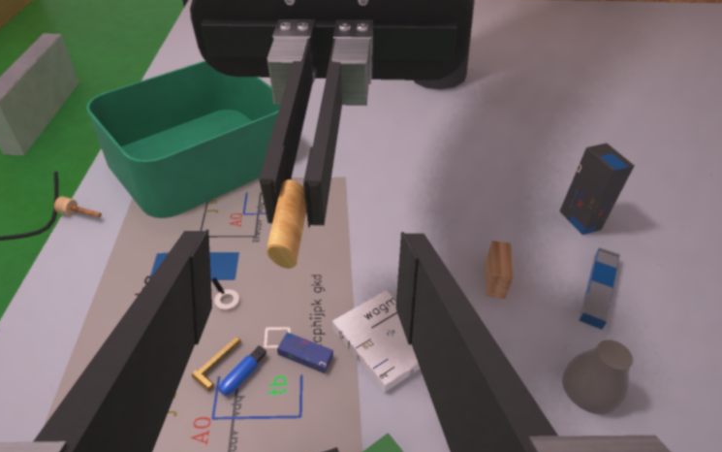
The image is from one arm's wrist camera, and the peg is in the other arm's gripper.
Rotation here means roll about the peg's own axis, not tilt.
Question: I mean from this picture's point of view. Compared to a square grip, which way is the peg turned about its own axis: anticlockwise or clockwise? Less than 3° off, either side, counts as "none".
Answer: anticlockwise
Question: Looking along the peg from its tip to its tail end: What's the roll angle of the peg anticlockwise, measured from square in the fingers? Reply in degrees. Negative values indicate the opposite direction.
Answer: +25
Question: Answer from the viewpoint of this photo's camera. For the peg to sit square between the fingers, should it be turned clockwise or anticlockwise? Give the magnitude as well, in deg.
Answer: clockwise, 25°
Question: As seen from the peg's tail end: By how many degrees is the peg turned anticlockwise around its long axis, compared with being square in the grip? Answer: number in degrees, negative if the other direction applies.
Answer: -25
